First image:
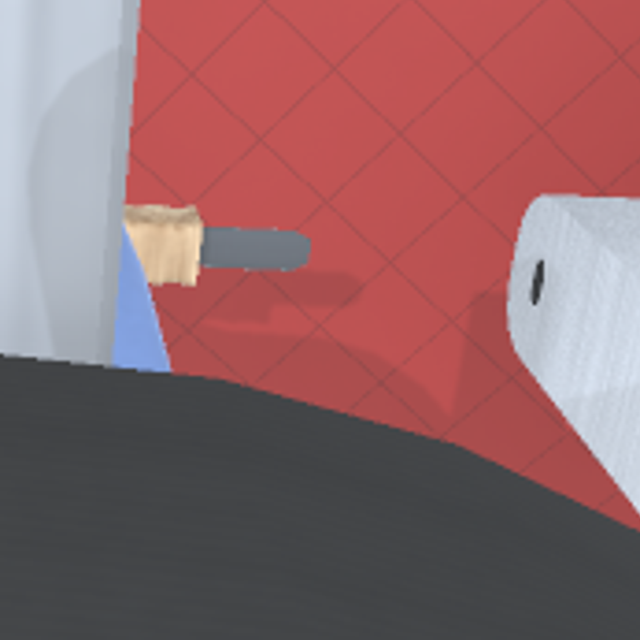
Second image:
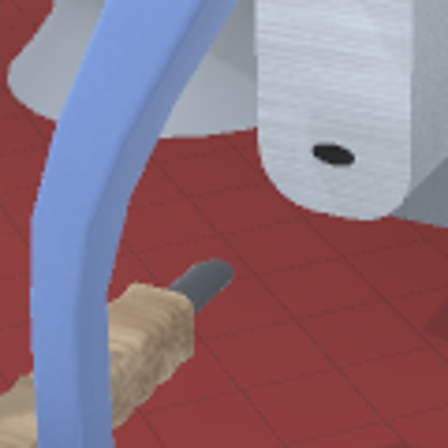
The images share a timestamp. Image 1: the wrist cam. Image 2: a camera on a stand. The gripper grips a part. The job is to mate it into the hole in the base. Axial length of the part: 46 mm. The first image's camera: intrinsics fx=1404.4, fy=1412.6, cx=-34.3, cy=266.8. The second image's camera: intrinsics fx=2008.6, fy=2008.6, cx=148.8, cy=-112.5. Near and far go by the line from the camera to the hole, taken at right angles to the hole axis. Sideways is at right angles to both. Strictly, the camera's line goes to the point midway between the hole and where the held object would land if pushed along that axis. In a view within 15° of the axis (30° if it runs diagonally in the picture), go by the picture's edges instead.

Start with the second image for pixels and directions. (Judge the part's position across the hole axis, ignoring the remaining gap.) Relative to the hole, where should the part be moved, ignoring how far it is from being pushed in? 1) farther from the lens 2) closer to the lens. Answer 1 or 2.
2
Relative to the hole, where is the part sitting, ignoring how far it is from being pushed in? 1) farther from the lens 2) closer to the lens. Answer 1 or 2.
1
